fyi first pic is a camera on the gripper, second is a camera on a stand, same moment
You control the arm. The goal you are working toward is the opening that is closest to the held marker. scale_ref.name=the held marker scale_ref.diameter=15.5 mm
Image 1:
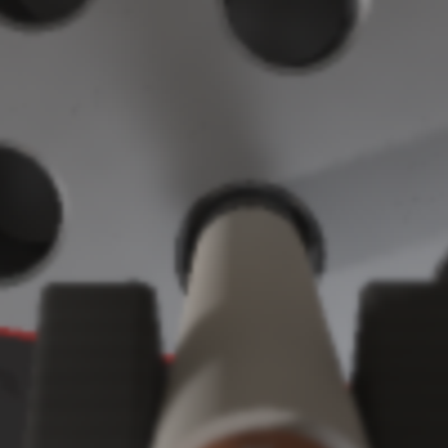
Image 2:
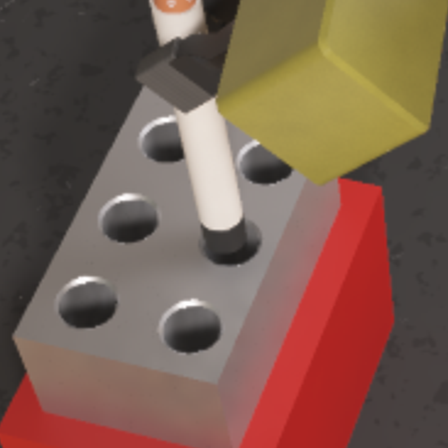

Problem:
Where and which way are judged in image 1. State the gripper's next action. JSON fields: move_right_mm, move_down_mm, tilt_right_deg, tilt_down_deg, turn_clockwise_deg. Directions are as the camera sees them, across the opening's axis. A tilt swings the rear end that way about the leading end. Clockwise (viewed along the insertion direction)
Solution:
{"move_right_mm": 0.0, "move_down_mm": 1.5, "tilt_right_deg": 0, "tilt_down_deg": 0, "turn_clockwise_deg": 0}
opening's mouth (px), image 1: (249, 255)
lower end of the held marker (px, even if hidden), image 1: (249, 247)
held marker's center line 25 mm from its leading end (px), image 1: (251, 275)
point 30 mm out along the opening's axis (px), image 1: (250, 291)
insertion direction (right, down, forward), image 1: [0.00, -0.08, 1.00]
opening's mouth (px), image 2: (230, 241)
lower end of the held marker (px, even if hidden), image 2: (225, 238)
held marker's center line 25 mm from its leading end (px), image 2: (216, 194)
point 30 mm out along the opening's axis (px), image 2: (219, 189)
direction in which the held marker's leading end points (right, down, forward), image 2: [-0.02, 0.57, 0.82]
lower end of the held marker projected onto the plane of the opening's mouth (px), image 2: (226, 241)
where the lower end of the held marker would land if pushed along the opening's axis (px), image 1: (249, 245)
